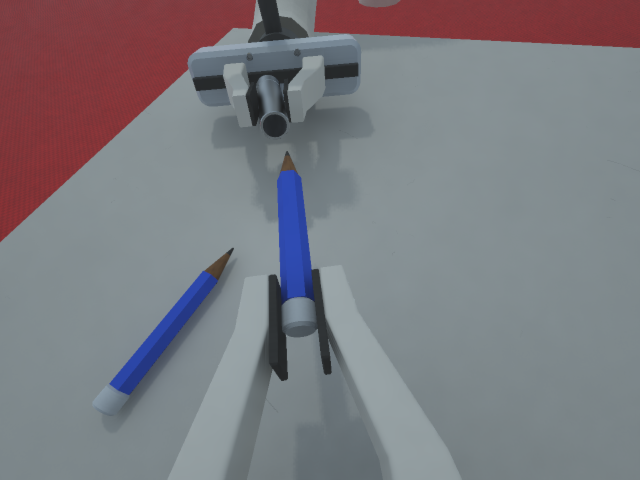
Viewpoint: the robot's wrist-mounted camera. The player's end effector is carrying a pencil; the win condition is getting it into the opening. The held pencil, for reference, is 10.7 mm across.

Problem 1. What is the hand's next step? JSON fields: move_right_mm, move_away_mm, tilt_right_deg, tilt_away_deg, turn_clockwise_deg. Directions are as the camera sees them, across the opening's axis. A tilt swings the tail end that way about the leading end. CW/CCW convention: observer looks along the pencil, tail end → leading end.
{"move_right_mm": -3.7, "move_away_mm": 0.0, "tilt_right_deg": 4, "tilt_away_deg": -3, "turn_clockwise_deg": 0}
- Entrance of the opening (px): [274, 126]
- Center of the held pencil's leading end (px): [287, 151]
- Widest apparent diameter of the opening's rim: 24 px
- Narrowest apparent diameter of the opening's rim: 23 px
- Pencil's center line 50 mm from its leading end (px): [292, 229]
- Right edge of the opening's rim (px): [286, 124]
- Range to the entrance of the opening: 17.1 cm
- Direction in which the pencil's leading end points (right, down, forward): [-0.11, -0.78, 0.62]
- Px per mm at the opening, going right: 1.8
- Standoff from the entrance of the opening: 27.5 mm
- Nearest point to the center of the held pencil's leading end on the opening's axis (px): [279, 153]
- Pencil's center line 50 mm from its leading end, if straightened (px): [301, 223]
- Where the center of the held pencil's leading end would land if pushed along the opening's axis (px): [281, 125]
